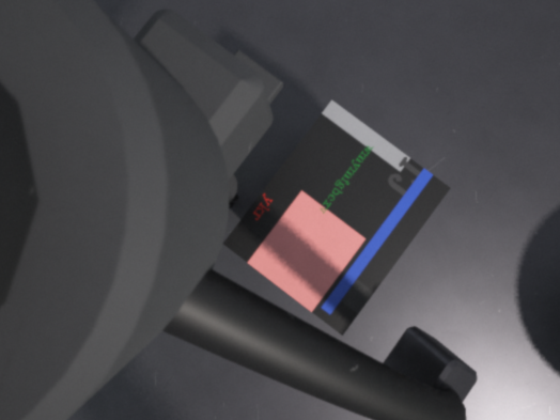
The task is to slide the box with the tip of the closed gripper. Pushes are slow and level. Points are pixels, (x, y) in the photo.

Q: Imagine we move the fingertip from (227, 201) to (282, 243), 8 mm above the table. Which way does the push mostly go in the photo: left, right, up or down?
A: right

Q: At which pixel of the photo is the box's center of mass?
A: (328, 213)

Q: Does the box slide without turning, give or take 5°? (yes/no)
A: no
